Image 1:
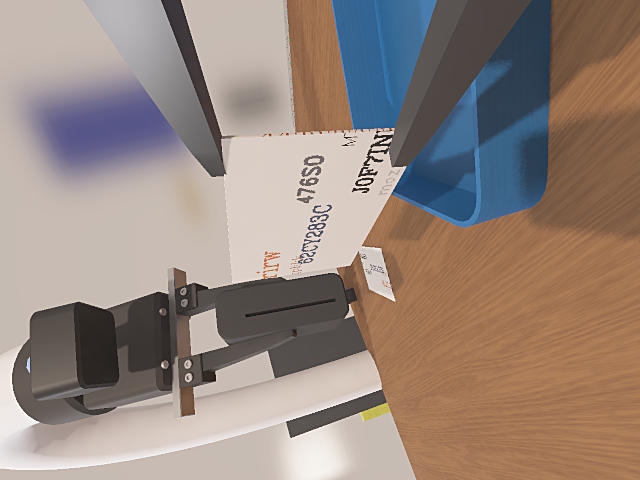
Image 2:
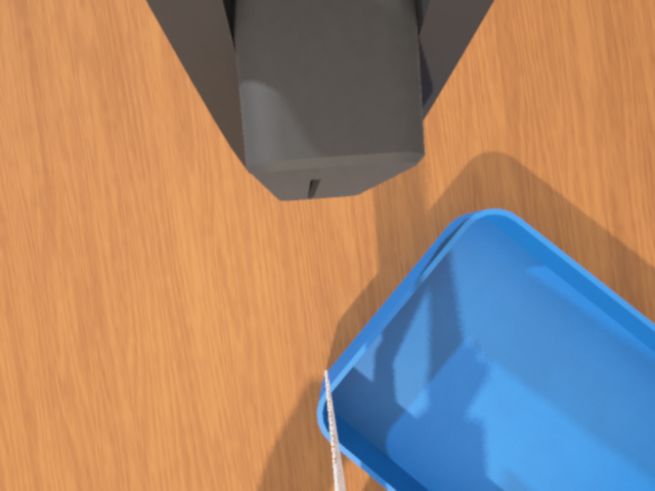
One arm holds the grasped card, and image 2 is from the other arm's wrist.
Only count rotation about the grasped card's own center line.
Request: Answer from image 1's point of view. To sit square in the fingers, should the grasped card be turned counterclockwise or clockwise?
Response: clockwise
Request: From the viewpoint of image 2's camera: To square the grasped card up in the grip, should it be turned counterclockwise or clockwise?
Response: counterclockwise
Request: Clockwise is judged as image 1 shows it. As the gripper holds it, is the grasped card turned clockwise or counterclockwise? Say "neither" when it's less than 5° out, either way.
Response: counterclockwise
